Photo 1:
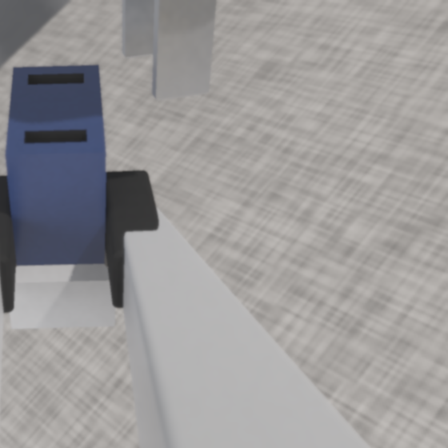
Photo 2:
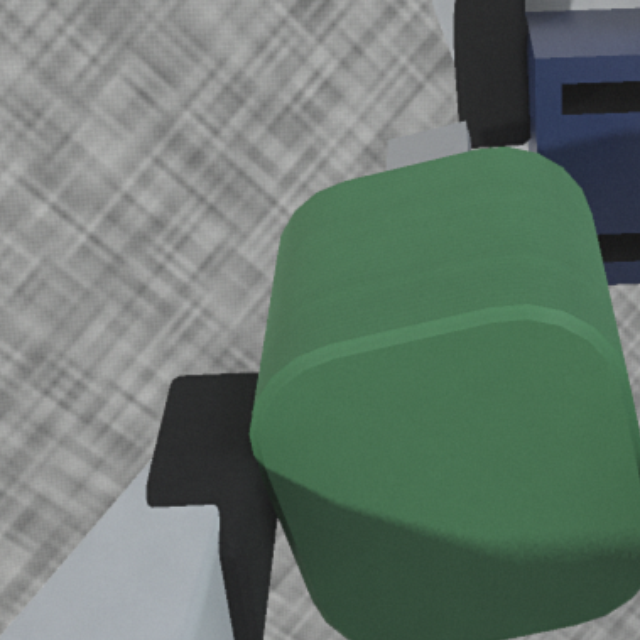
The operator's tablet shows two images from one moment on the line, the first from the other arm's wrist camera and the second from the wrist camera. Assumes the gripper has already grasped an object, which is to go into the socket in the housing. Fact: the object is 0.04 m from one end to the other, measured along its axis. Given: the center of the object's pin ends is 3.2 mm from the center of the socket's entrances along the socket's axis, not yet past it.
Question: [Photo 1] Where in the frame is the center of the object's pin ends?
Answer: [162, 74]
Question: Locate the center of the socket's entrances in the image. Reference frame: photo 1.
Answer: [55, 106]
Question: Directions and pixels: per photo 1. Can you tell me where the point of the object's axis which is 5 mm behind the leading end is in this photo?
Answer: [164, 34]
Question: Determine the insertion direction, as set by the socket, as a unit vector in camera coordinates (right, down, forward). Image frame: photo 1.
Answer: [0.02, 0.72, 0.69]
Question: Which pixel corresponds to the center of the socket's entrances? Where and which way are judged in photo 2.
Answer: [606, 175]
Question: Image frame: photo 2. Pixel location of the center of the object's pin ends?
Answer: [448, 209]
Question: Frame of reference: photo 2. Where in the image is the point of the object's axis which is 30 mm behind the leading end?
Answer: [458, 412]
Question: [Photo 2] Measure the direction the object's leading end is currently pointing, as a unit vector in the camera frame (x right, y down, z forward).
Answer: [-0.05, -0.59, 0.80]
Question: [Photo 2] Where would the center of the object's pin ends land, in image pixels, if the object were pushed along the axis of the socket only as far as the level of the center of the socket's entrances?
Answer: [449, 196]
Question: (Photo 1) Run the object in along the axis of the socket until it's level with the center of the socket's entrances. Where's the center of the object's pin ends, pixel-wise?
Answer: [160, 97]
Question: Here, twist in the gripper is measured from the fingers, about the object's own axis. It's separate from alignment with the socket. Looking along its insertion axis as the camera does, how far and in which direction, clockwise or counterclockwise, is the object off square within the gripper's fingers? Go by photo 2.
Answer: It's 12° counterclockwise off square in the fingers.
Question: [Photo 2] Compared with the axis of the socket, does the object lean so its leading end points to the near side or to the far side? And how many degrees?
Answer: near side, 7 degrees
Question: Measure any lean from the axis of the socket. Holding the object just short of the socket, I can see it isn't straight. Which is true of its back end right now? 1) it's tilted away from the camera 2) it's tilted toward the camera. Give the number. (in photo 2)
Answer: 1
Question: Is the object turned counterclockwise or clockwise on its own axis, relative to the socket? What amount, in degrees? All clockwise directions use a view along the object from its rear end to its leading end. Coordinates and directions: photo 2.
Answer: counterclockwise, 12 degrees
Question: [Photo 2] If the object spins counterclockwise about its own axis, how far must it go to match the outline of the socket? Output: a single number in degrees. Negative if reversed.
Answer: -12
